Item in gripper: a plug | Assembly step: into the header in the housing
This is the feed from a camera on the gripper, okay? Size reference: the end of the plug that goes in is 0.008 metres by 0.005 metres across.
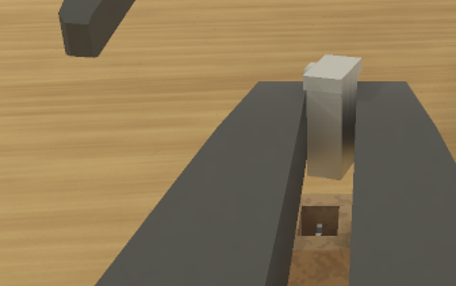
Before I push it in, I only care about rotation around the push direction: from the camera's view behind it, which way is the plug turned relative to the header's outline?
Clockwise

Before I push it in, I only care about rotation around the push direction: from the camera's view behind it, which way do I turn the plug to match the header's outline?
Counterclockwise

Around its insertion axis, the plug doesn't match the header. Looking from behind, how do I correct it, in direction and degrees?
Counter-clockwise by 16°

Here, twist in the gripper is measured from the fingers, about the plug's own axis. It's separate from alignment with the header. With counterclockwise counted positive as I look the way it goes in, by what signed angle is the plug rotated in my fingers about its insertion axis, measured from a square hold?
-16°

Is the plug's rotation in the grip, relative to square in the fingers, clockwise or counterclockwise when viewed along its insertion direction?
Clockwise

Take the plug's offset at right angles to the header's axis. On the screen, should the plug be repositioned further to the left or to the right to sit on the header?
It should be repositioned further to the left.
